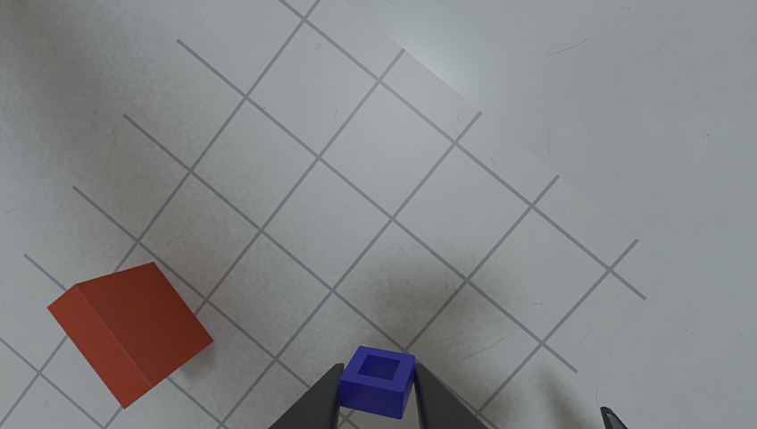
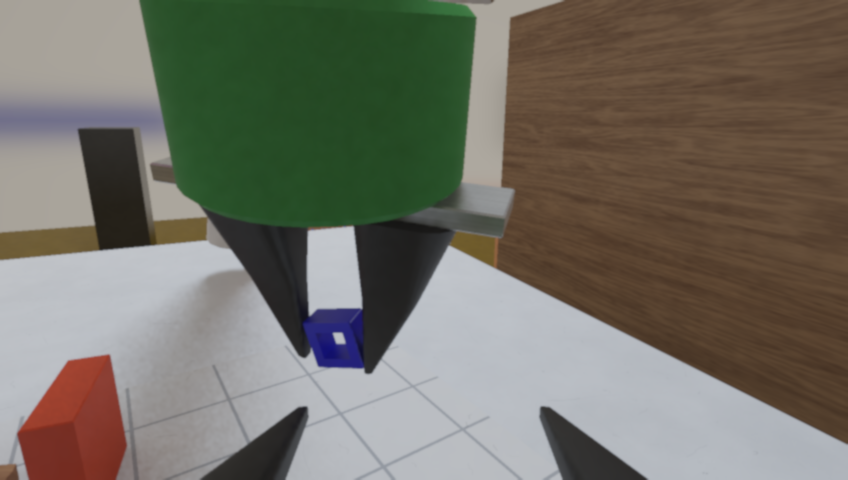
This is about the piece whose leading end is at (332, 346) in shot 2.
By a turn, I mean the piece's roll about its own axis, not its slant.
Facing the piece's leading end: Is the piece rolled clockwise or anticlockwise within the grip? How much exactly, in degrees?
16° anticlockwise

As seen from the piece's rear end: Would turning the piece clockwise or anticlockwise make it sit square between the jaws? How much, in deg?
16° anticlockwise
